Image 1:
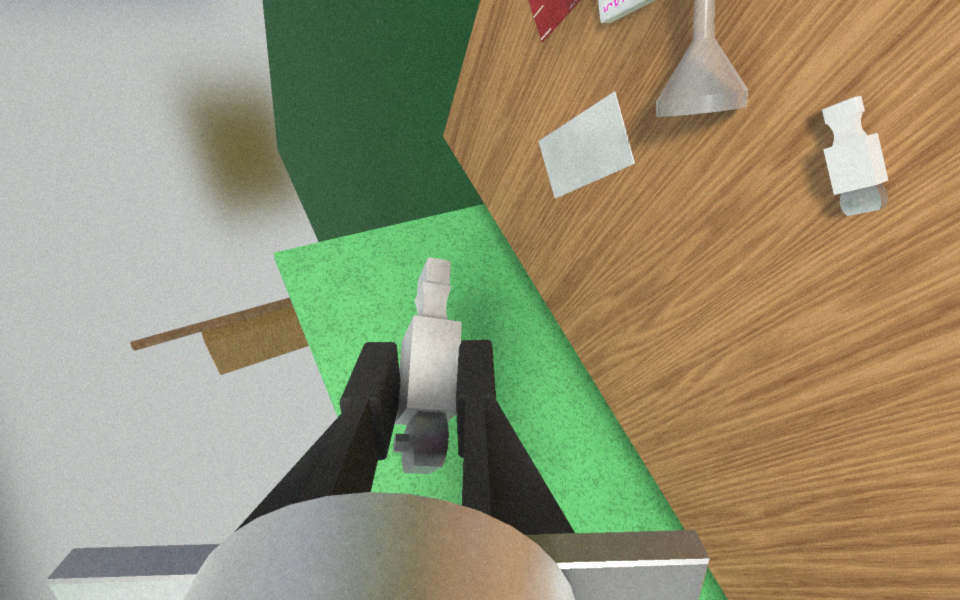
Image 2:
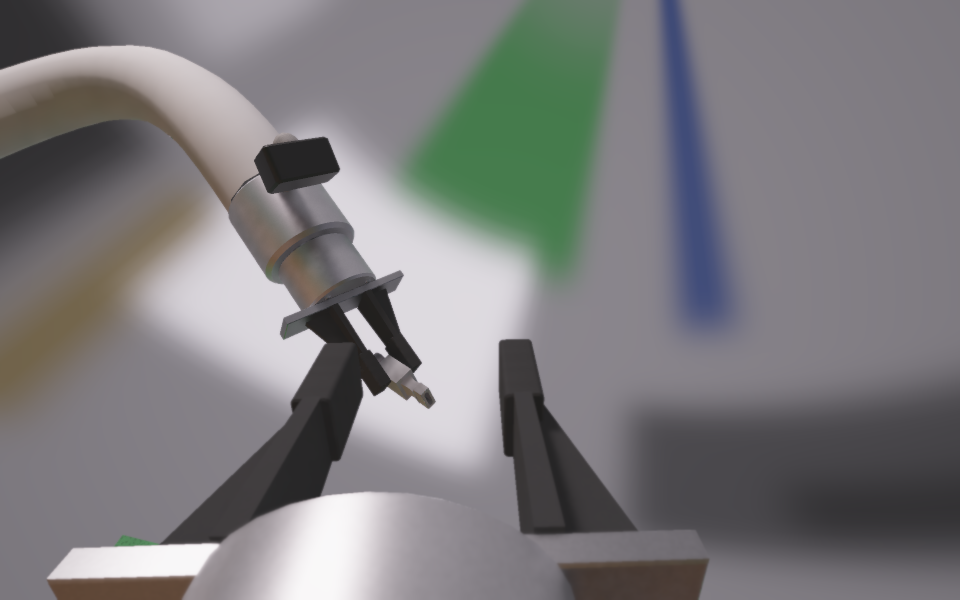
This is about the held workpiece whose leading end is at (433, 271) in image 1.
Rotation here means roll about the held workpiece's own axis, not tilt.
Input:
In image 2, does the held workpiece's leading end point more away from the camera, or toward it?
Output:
toward
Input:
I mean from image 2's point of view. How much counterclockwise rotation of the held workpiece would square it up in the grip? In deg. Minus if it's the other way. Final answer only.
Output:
-18
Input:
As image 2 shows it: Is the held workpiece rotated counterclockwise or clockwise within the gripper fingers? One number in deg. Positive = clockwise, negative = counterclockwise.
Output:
-18
